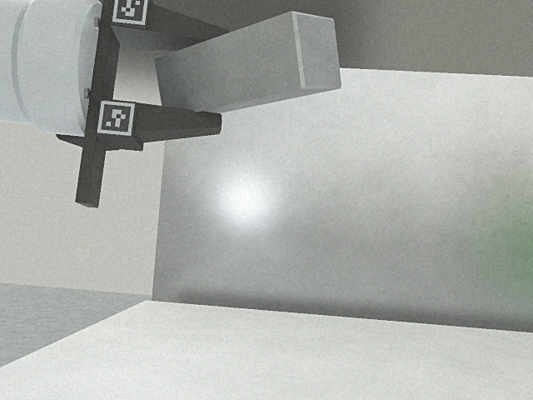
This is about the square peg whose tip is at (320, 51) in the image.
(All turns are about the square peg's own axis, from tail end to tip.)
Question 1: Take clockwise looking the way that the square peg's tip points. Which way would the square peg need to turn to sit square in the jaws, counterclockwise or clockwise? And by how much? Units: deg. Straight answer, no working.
19° counterclockwise
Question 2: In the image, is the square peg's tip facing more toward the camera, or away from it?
Toward
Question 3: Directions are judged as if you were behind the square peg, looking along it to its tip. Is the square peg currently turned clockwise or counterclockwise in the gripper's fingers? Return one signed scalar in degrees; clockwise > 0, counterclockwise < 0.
19
